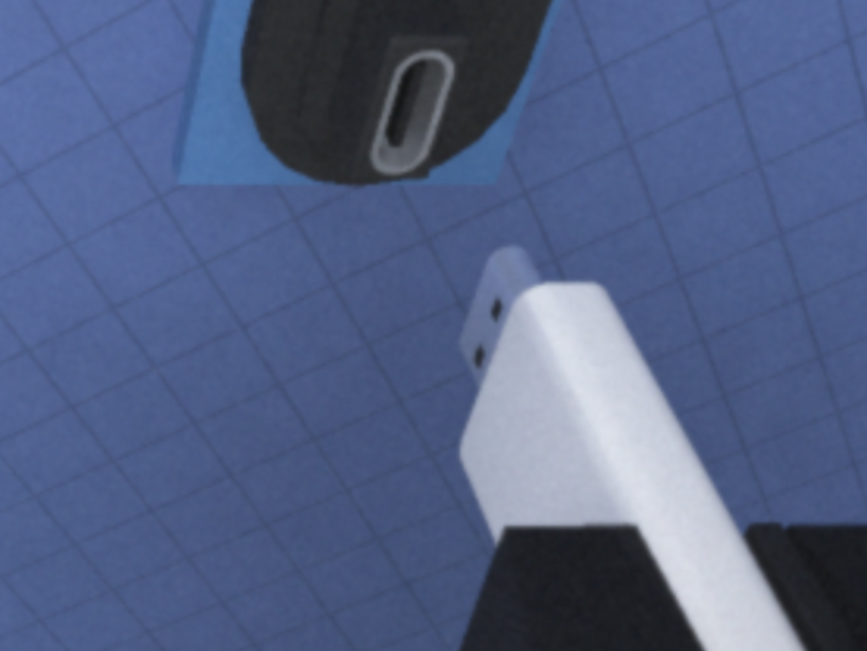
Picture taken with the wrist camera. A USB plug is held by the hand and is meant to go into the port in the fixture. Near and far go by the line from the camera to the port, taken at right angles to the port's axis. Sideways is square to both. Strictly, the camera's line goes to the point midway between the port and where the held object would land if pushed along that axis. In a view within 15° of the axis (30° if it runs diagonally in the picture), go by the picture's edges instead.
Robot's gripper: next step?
It's lined up and straight, so slide it straight in.
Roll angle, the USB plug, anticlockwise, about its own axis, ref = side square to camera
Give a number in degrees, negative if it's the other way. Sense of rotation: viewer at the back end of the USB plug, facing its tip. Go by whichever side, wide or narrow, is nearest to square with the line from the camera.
-34
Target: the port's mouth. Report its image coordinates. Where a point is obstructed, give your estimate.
[411, 113]
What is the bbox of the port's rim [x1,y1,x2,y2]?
[378, 57, 445, 167]
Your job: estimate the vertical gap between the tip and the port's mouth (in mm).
19.4 mm
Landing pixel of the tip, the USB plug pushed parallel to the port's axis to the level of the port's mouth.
[413, 115]
